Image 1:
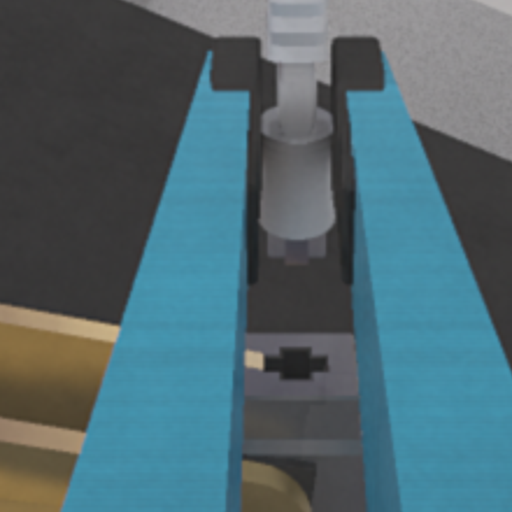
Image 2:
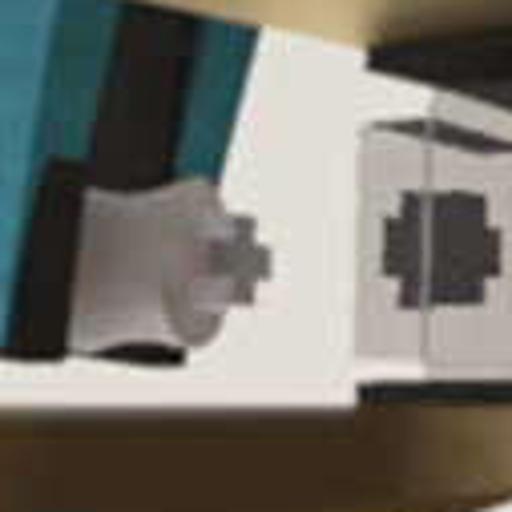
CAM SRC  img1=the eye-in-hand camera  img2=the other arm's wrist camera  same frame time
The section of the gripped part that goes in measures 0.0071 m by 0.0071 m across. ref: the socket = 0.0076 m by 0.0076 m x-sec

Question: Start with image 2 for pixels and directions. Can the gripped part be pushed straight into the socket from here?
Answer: Yes. It's lined up and straight, so guide it straight in.
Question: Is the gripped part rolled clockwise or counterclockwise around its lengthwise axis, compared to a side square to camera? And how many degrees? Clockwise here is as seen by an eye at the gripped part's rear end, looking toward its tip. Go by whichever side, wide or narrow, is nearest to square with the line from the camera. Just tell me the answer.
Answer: counterclockwise, 7°
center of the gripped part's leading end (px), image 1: (296, 252)
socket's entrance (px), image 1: (295, 363)
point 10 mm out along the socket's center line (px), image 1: (296, 293)
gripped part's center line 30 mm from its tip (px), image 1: (297, 20)
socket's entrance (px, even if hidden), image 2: (415, 251)
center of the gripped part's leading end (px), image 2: (244, 260)
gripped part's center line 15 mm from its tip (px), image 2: (104, 269)
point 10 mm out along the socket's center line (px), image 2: (303, 257)
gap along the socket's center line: 15.7 mm
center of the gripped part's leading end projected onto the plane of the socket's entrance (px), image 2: (415, 250)
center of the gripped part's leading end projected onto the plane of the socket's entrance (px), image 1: (296, 363)
